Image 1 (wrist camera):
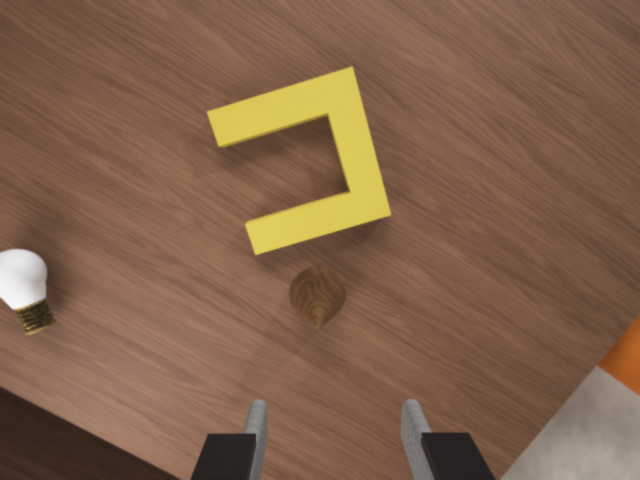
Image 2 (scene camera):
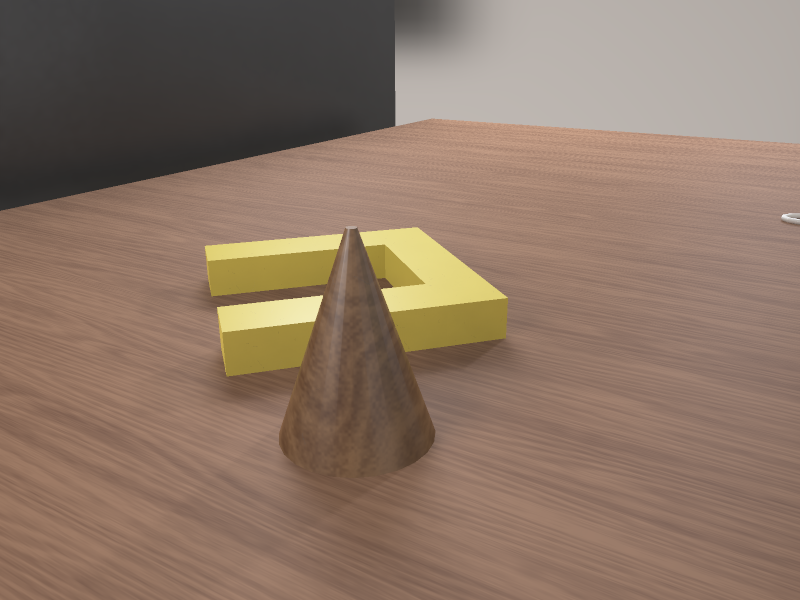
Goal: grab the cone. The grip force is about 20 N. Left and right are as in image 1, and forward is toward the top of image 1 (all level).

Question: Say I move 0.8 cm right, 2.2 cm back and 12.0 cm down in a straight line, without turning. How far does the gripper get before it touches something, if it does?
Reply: All the way
